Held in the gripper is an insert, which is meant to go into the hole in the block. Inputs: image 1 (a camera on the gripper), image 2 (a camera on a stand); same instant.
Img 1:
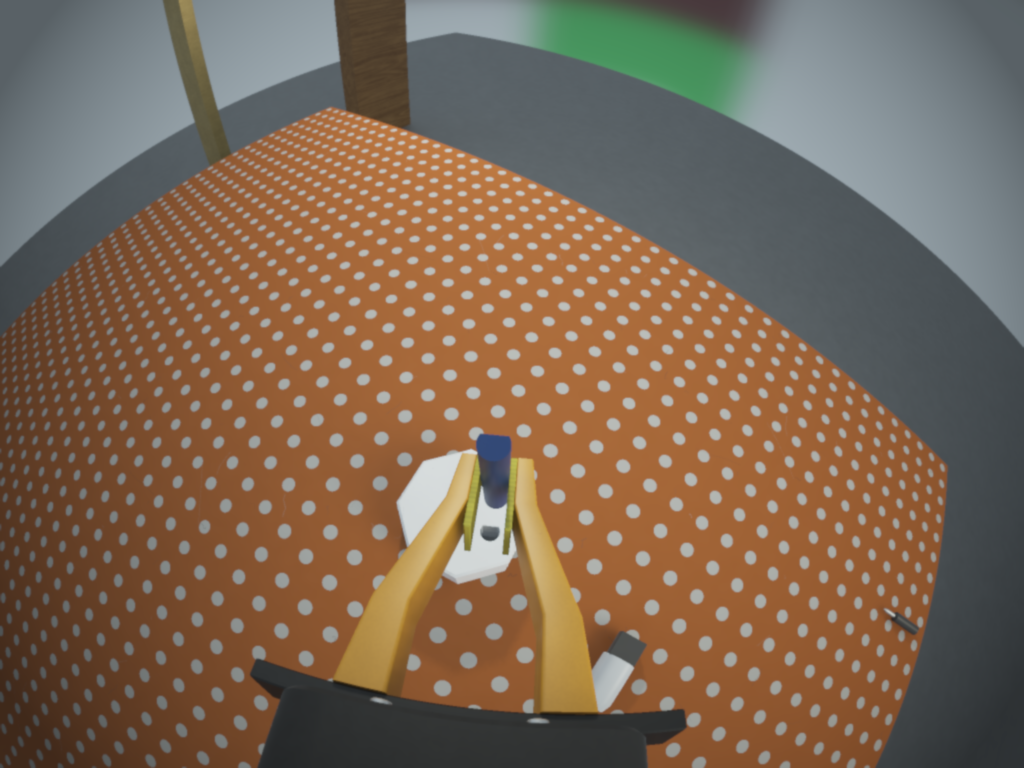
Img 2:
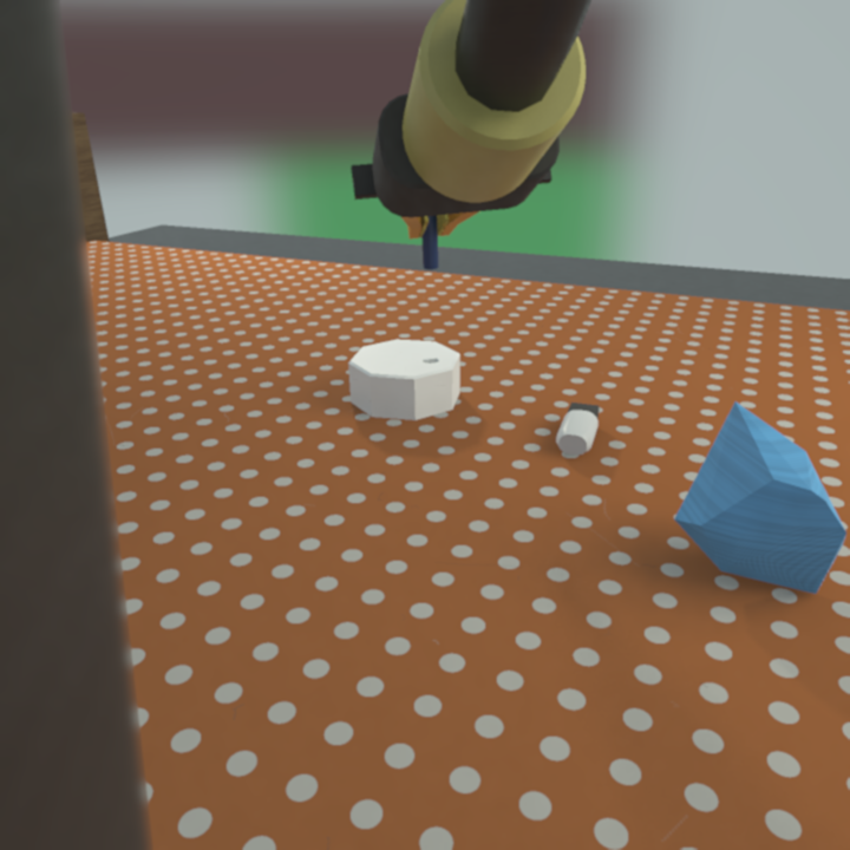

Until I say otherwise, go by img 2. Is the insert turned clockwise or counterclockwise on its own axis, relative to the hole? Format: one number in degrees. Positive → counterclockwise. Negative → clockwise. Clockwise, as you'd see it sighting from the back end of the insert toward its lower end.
0
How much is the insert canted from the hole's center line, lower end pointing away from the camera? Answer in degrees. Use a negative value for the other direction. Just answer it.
5
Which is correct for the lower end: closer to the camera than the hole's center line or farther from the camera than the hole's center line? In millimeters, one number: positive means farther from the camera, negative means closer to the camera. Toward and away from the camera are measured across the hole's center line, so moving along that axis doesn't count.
0.2
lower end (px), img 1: (496, 497)
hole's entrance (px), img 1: (489, 531)
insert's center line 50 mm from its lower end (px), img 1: (494, 463)
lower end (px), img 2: (430, 267)
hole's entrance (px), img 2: (430, 360)
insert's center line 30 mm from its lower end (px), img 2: (429, 223)
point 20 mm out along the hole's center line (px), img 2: (430, 334)
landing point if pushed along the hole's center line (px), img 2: (431, 360)
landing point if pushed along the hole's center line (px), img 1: (491, 531)
